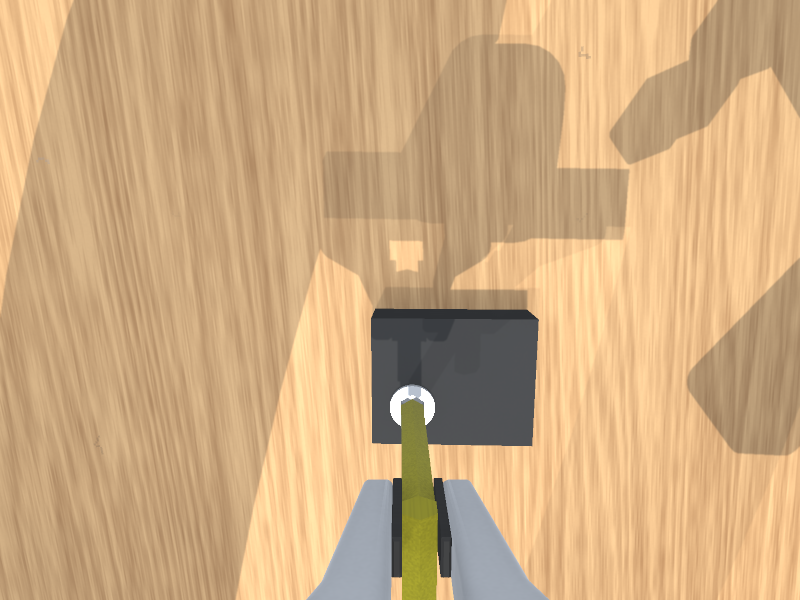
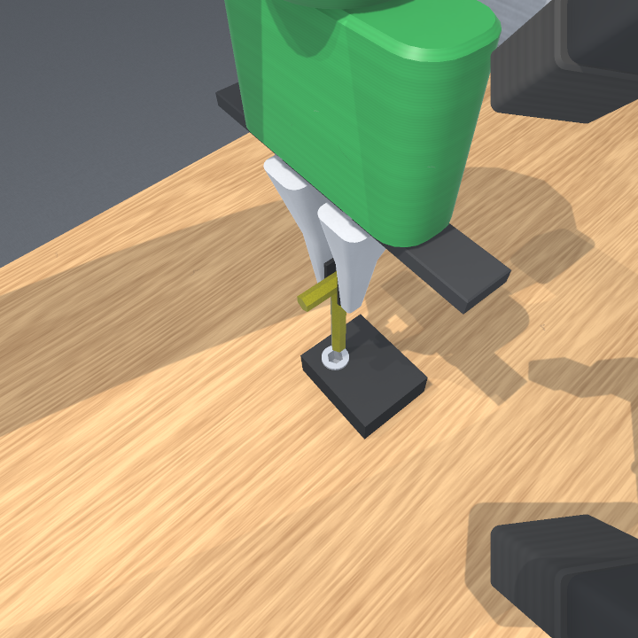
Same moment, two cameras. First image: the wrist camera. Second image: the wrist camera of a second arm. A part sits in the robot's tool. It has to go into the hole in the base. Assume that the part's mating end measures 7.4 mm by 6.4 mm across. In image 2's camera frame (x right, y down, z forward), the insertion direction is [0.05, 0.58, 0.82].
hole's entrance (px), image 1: (412, 407)
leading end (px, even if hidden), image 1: (412, 410)
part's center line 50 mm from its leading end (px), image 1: (418, 516)
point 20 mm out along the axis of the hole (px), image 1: (411, 437)
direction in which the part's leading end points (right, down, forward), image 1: [0.00, -0.18, 0.98]
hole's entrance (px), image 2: (335, 356)
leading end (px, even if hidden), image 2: (338, 346)
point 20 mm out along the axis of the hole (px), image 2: (334, 334)
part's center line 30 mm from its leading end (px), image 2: (338, 312)
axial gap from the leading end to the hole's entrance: 7.4 mm
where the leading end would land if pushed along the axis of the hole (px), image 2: (338, 354)
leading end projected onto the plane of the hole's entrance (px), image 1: (412, 400)
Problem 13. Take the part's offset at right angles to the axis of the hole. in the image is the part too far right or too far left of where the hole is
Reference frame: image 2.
too far right
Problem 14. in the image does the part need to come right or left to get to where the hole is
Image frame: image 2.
left
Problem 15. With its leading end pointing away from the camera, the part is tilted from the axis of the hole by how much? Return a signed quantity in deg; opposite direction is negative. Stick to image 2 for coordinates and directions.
2
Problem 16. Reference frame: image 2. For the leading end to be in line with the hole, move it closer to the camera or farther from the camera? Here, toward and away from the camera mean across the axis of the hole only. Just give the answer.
closer
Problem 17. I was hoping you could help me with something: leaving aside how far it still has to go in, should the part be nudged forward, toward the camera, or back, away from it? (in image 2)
forward
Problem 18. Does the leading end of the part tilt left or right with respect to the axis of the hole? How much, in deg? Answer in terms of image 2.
left, 1 deg
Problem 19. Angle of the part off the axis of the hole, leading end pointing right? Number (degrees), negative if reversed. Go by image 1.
-2
